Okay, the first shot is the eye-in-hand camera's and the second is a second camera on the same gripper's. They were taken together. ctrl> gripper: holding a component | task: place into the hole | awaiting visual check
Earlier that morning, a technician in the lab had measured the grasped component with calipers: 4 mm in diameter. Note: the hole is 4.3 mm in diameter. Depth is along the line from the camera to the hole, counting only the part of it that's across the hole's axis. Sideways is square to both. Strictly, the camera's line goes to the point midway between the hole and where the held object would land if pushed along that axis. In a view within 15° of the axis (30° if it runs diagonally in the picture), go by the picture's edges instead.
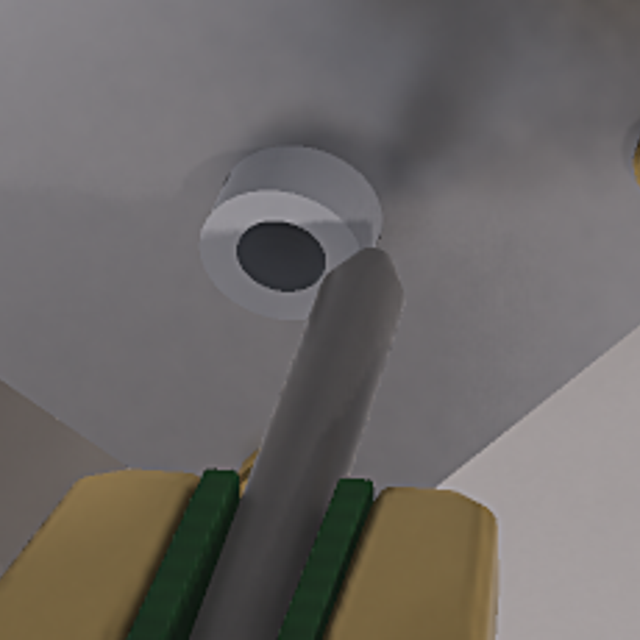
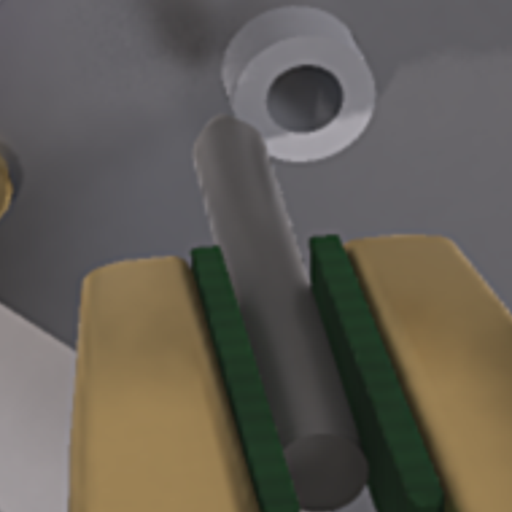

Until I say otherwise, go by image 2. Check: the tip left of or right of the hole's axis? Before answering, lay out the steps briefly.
Tip at [223, 130], hole at [304, 99]
Gap along the axis ≈ 1.1 mm
Pushed straight in, it lands at [219, 120]
Its miss has a component of 86.7 px left
Scale that way ≈ 17.96 px/mm
Offset = 86.7 / 17.96 = 4.8 mm
=> Left

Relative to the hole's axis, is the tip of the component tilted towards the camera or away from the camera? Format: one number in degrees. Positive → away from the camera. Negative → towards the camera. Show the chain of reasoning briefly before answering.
If it were straight, the component would be seen about 31° from end-on
It's seen about 30° from end-on
Its rear end leans 31 - 30 = 1° towards the camera, so its tip points away from the camera
=> 1
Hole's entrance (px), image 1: [281, 256]
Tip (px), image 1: [373, 264]
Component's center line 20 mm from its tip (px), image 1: [266, 572]
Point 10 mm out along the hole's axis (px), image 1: [217, 394]
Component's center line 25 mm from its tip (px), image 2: [302, 411]
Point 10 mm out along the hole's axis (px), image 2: [346, 194]
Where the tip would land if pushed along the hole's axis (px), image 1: [379, 249]

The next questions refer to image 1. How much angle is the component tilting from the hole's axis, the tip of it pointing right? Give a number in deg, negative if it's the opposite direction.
-2

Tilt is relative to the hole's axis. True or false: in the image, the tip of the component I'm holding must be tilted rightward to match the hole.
True
